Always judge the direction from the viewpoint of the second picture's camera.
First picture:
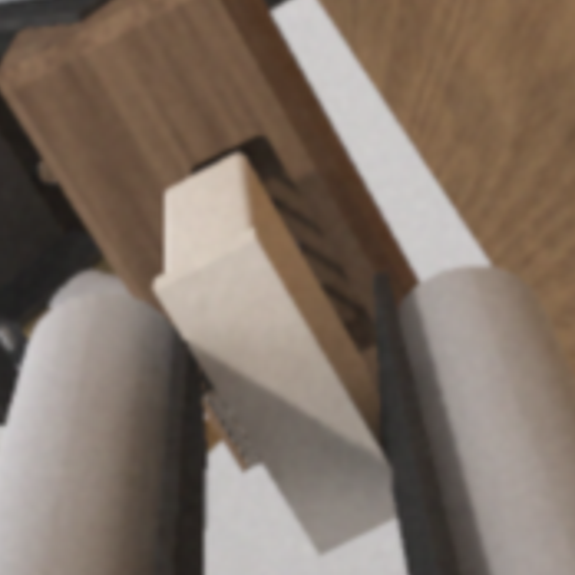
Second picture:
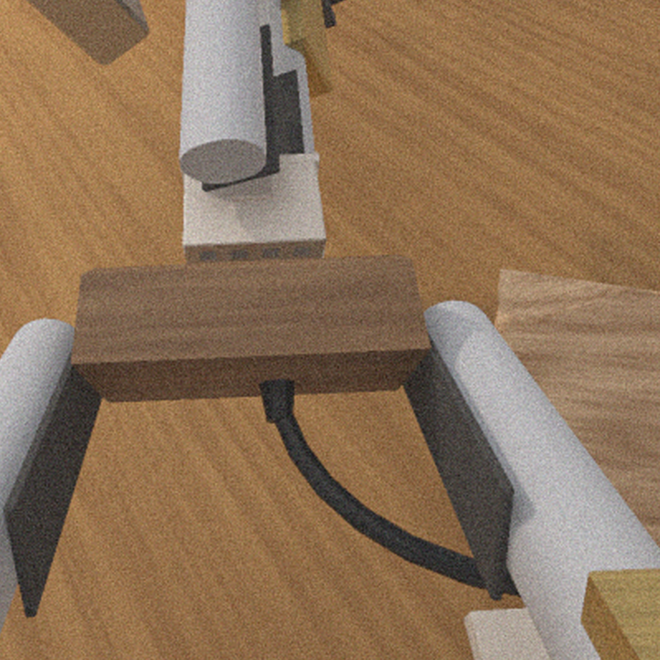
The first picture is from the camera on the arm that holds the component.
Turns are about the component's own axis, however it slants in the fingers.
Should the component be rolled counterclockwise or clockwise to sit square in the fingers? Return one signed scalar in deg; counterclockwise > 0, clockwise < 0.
24
